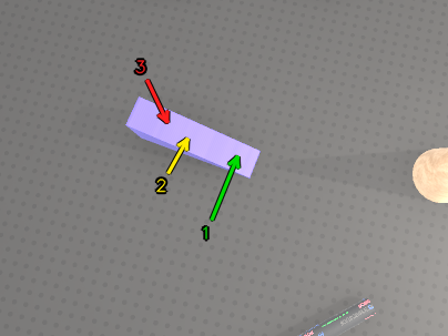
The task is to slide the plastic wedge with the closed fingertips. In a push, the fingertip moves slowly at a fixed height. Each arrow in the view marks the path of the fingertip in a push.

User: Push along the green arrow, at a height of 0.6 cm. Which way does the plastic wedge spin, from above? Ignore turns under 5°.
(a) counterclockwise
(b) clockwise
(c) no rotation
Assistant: a
